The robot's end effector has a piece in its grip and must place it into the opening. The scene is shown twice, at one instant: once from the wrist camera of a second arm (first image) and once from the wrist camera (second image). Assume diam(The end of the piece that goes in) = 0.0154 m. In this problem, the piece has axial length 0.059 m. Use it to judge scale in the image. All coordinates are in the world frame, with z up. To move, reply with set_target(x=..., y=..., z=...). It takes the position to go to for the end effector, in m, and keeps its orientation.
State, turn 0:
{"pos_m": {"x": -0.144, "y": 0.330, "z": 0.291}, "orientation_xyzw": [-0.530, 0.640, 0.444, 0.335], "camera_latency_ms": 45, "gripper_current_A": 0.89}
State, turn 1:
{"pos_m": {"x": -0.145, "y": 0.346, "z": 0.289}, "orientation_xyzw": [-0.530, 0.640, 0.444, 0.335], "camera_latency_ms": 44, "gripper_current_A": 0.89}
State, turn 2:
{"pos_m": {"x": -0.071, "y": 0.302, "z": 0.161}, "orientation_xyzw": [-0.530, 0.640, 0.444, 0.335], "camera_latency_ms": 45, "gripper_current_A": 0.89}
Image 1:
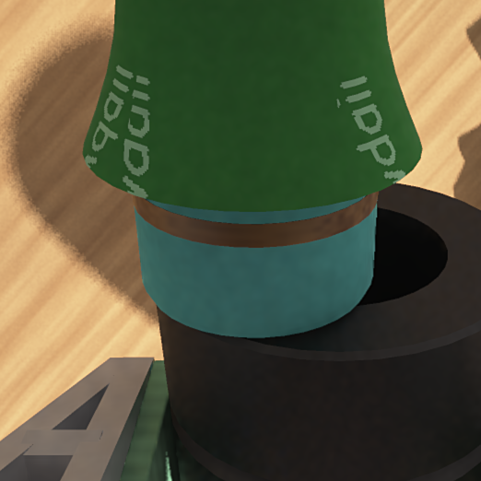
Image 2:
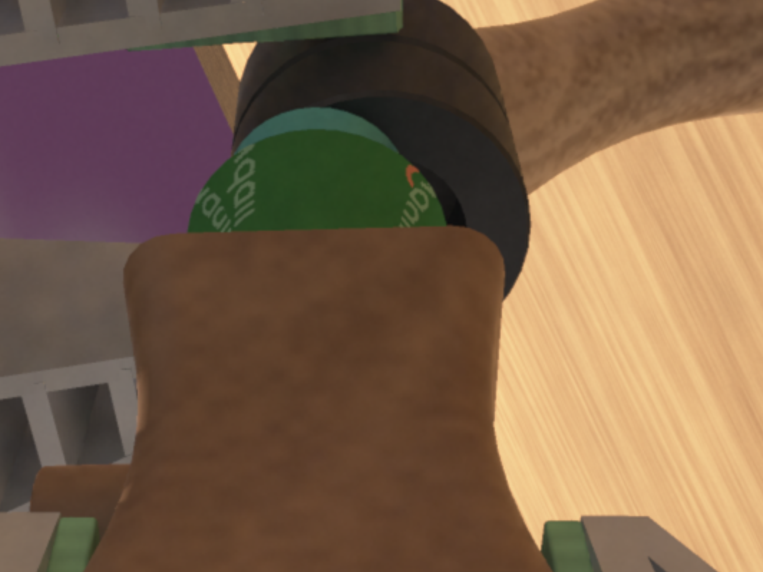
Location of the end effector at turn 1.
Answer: {"x": -0.145, "y": 0.346, "z": 0.289}
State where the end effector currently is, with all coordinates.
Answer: {"x": -0.071, "y": 0.302, "z": 0.161}
